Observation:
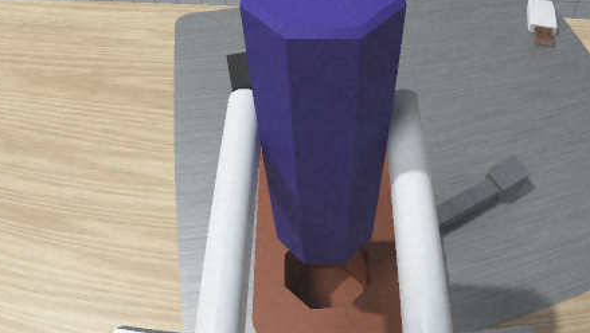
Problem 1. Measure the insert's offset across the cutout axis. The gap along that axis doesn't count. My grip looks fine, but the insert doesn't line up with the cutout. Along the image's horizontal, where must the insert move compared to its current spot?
To the right of it.

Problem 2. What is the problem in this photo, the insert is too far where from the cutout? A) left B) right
A
